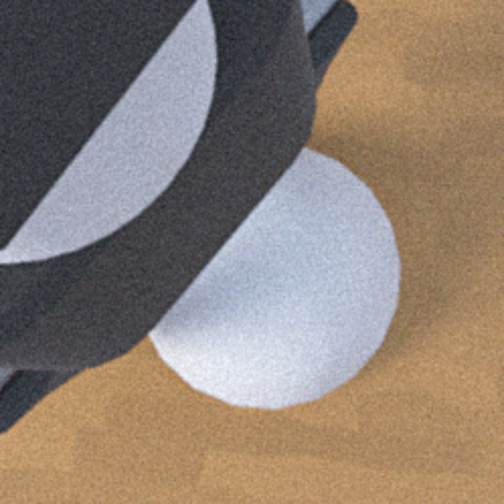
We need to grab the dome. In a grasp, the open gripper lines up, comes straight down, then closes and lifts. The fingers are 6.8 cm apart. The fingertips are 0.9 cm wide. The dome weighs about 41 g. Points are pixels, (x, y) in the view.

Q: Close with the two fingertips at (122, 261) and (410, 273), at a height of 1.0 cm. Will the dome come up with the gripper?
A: Yes.
